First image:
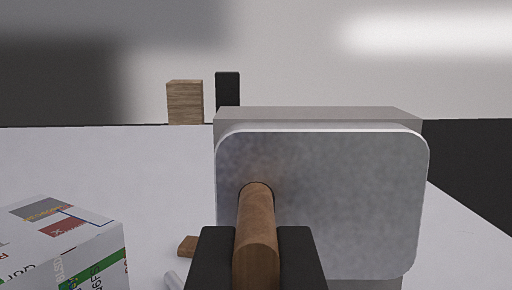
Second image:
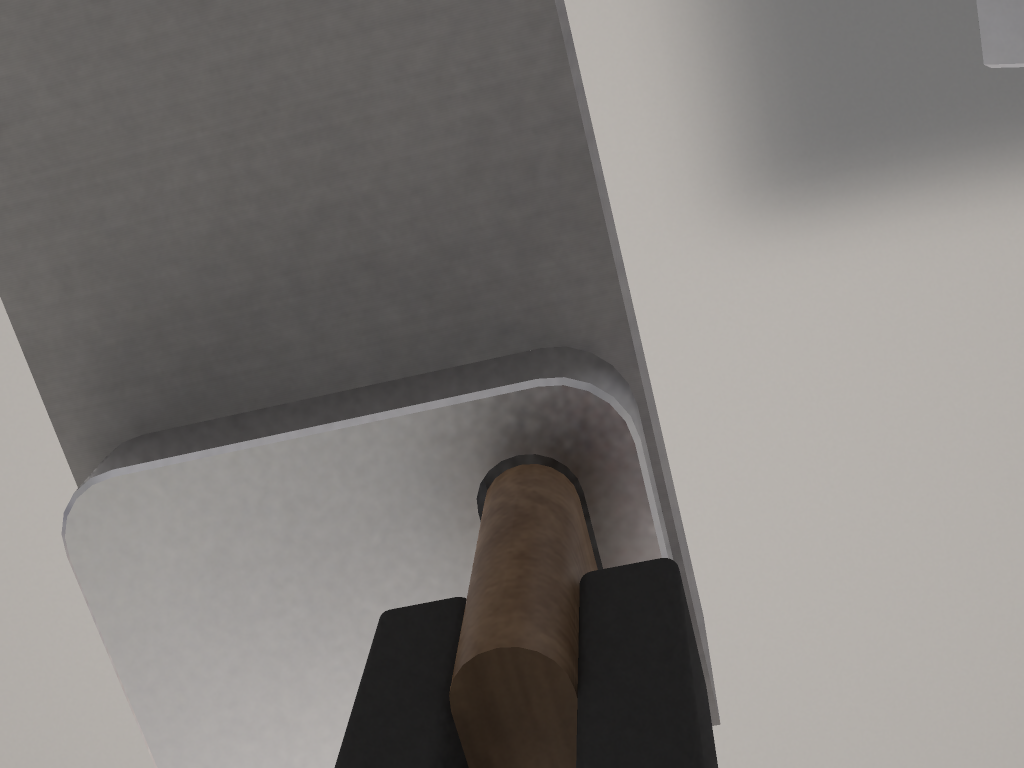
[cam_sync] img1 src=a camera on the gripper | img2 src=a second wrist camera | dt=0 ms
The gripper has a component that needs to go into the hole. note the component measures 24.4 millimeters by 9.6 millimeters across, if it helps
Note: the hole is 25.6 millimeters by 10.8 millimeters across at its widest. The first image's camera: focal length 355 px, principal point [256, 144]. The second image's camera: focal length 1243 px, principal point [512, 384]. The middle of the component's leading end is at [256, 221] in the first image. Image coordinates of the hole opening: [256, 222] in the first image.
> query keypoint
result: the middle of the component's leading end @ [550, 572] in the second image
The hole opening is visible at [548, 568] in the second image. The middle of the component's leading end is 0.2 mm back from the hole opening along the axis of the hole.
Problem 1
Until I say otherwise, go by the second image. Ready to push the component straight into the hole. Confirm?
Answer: Yes. It's lined up and straight, so push it straight in.
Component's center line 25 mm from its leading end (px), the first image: [255, 274]
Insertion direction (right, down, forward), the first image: [0.00, -0.27, 0.96]
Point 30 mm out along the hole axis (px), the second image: [535, 757]
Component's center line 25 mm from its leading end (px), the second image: [540, 723]
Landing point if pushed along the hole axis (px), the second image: [550, 571]
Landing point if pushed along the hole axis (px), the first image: [256, 221]
